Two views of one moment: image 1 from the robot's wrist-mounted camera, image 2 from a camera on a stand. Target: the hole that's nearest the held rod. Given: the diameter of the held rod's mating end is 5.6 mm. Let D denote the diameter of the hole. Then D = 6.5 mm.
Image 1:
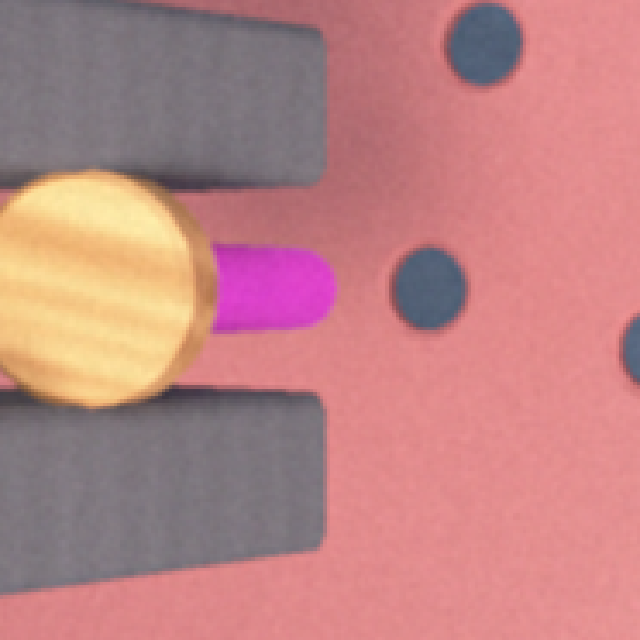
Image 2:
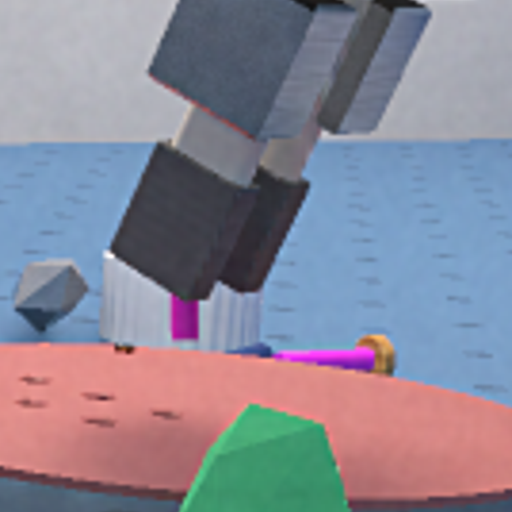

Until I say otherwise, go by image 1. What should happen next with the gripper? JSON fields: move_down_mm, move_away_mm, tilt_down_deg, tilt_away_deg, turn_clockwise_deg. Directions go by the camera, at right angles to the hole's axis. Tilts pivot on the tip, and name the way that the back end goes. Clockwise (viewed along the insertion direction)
{"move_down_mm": -0.2, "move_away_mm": -2.6, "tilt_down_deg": 0, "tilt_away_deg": 7, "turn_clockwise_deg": 0}
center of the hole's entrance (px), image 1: (423, 288)
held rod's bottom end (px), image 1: (297, 288)
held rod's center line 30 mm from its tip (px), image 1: (97, 288)
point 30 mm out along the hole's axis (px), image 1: (221, 285)
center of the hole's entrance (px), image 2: (166, 413)
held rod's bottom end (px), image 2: (185, 340)
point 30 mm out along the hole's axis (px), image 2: (179, 264)
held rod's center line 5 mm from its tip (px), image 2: (184, 314)
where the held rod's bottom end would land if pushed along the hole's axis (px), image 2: (178, 415)
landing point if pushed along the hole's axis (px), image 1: (391, 290)
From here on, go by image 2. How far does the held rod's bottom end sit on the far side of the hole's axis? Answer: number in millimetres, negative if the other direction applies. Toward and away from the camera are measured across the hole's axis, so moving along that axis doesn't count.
-1
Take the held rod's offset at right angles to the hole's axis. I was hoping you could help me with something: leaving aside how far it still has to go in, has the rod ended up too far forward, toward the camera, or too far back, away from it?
forward
